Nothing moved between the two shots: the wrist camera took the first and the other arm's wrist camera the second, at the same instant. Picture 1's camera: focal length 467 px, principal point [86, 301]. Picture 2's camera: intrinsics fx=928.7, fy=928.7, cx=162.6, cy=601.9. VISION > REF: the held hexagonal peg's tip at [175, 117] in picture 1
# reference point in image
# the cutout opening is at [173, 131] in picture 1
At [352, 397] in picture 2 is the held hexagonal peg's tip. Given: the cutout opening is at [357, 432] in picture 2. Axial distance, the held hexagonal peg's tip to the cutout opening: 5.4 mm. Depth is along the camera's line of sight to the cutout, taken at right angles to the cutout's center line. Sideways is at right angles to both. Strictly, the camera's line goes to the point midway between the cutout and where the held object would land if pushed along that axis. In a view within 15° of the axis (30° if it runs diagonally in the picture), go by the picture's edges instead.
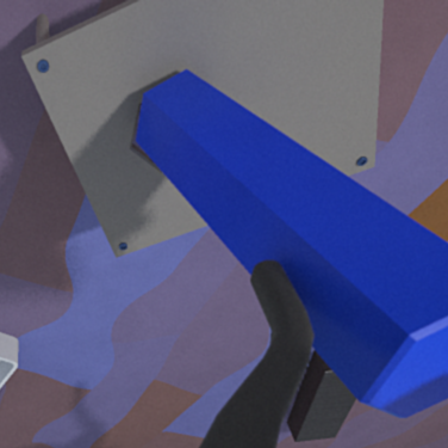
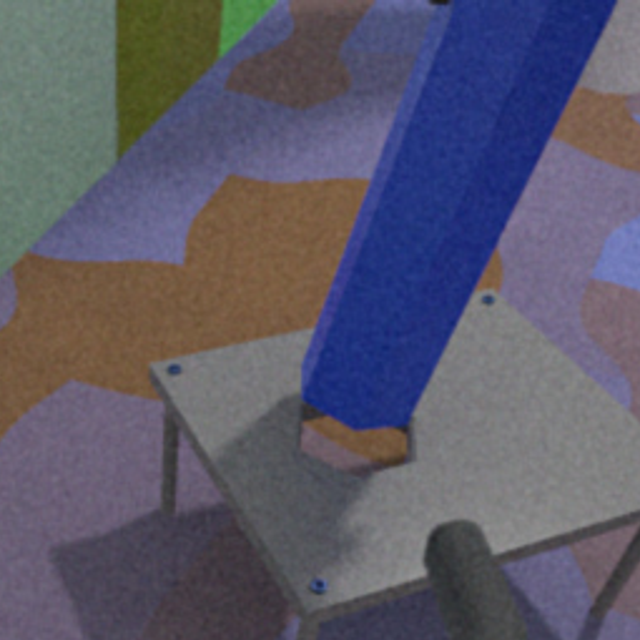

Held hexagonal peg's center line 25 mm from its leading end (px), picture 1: [205, 144]
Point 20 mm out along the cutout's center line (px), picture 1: [184, 156]
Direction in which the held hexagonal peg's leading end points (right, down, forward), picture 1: [-0.26, -0.63, 0.73]
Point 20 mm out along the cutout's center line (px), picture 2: [372, 370]
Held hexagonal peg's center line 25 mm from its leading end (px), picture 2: [388, 313]
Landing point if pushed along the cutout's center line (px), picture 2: [348, 413]
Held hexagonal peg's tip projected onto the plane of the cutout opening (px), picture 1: [172, 111]
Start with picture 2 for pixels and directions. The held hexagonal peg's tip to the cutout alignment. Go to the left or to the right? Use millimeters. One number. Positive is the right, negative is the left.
3
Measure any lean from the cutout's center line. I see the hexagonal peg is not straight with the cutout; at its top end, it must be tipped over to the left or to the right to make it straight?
It must be tipped to the left.
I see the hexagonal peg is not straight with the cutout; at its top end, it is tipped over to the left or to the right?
It is tipped to the right.
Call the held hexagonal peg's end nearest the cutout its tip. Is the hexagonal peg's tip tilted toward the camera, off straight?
Yes.
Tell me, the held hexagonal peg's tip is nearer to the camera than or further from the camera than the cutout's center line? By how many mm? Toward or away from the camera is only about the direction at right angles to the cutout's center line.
7 mm further
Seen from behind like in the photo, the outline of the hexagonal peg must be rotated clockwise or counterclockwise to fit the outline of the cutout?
clockwise
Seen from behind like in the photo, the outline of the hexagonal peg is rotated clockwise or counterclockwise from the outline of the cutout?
counterclockwise
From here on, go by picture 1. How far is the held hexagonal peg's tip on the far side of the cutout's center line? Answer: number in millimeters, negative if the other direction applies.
-7
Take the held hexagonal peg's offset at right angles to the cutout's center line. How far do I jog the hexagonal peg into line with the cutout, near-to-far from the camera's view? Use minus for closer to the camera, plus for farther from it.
+7 mm
